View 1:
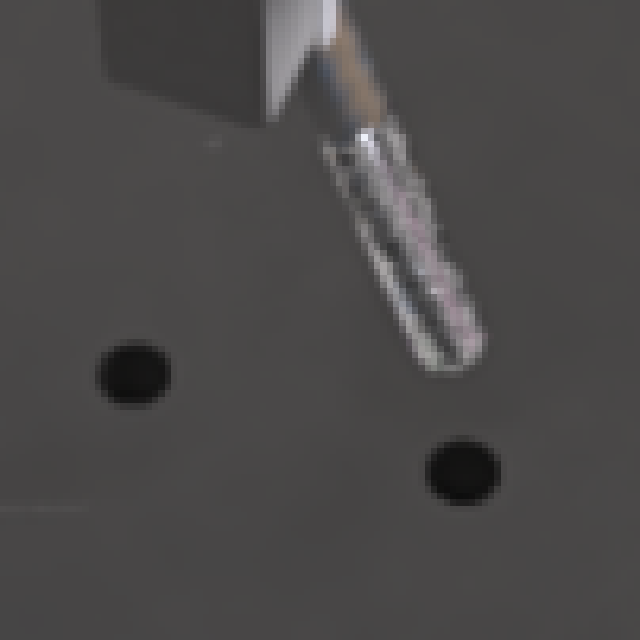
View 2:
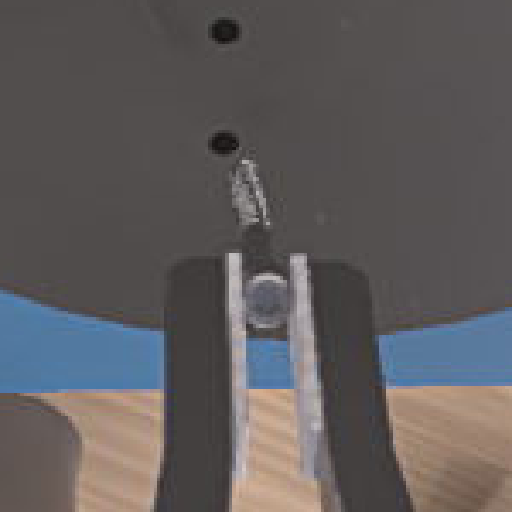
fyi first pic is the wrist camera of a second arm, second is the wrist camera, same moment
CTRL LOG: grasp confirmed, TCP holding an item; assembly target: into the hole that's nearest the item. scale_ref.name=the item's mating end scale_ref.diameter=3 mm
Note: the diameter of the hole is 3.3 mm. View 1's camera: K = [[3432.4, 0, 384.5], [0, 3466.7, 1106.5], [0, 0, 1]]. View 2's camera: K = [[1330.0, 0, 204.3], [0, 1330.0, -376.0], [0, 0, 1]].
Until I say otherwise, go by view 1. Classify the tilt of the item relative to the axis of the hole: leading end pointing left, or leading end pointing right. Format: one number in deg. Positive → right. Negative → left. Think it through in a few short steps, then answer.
Leading end at (451, 347)
10 mm back along its center line: (376, 173)
If it were straight, that would be at (454, 193)
The difference has a component of 79.3 px left
At about 25.79 px/mm, that's 79.3 / 25.79 = 3.1 mm
Its rear end leans asin(3.1 / 10) = 18° that way, so its leading end points right
Answer: 18

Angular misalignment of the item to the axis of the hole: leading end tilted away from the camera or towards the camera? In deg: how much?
towards, 8 degrees

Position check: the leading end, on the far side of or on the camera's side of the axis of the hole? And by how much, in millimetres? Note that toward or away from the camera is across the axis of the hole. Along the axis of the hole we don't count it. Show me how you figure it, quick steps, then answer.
View 1: leading end at (451, 347), hole at (462, 472)
View 2: leading end at (244, 173), hole at (223, 143)
Let g be the gap along the axis, d the offset away from view 1's camera, and s the offset to the right in view 1
s ≈ -0.6 mm
In view 1 it looks 5.0 mm out along the axis: 0.55 g + 0.84 d = 5.0
In view 2 it looks 3.1 mm out along the axis: 0.69 g - 0.19 d + 0.7 s = 3.1
Solving: g = 5.7 mm, d = 2.2 mm
Answer: far side, 2.2 mm

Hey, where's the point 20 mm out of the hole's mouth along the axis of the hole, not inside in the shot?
(472, 171)

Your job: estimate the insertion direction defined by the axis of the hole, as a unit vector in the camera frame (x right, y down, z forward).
[0.00, 0.39, 0.92]

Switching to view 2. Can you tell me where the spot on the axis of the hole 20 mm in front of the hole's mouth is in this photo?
(230, 298)

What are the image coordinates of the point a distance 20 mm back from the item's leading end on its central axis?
(262, 275)

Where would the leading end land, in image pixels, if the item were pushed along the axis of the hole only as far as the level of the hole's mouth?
(241, 133)

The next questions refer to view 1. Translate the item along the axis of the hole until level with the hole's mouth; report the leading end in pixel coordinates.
(449, 427)
